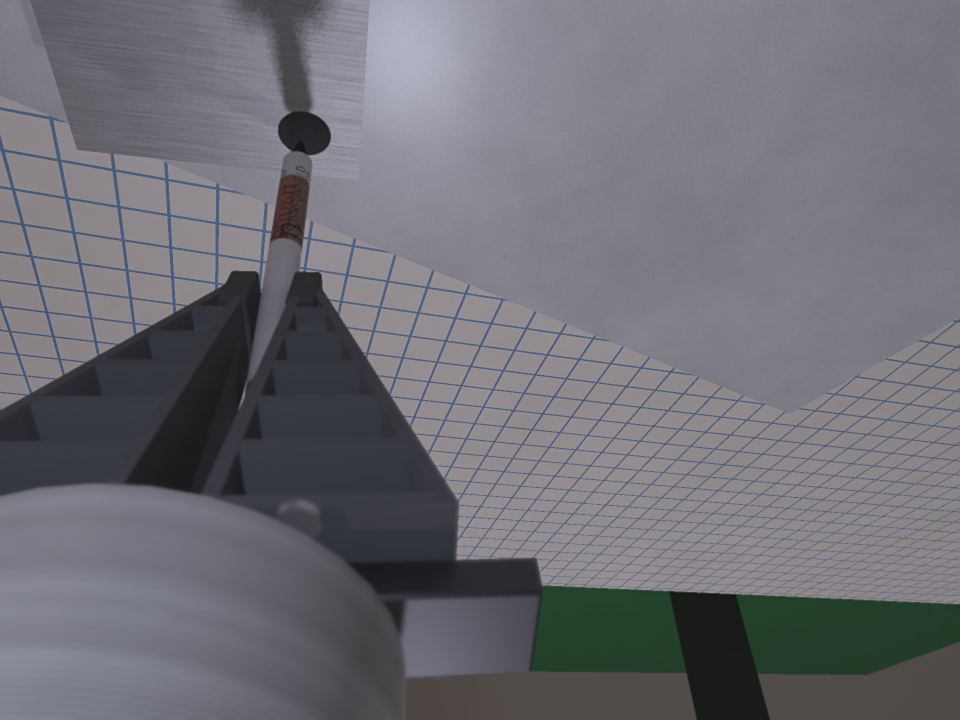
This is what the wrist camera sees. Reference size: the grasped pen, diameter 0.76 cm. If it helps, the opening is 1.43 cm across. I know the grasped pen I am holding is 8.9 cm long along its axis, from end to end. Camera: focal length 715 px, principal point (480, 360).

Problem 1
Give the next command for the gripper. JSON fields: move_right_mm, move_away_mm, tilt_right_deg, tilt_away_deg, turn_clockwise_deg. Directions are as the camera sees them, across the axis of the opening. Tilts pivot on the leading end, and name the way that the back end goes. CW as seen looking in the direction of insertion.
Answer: {"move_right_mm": 0.7, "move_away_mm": 1.1, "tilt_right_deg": 0, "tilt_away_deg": 0, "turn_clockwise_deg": 0}
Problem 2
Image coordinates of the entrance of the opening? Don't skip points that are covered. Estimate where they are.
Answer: (304, 133)
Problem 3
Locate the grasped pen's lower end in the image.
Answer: (301, 140)
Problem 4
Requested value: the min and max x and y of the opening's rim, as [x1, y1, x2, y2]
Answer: [277, 111, 330, 155]
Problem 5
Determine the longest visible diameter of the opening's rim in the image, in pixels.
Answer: 54
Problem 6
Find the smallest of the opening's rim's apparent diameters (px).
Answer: 42
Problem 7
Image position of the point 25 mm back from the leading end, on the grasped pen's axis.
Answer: (292, 203)
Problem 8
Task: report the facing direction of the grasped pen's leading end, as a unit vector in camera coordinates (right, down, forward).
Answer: [-0.06, -0.80, 0.59]
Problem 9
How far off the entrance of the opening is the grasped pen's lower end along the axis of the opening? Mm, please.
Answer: 4.7 mm
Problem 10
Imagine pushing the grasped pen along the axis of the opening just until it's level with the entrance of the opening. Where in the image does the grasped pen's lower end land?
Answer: (302, 130)
